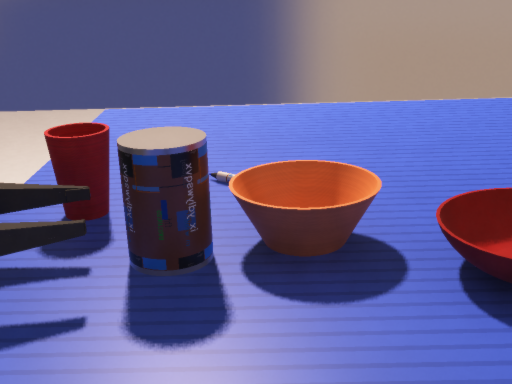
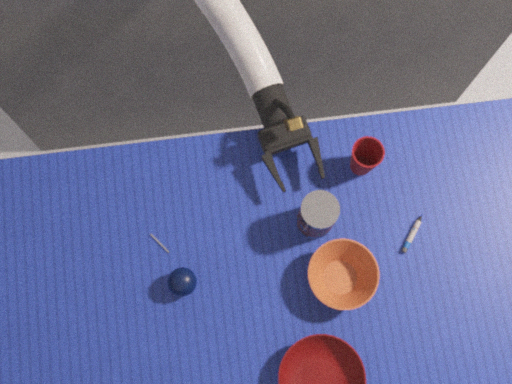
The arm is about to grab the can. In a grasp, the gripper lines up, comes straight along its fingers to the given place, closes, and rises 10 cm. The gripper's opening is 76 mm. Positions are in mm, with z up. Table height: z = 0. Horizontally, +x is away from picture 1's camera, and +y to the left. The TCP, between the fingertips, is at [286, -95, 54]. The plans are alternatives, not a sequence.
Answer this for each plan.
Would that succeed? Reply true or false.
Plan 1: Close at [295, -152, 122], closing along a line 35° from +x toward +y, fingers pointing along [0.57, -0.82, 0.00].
false
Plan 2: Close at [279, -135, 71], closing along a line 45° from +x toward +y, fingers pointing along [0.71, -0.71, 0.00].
false
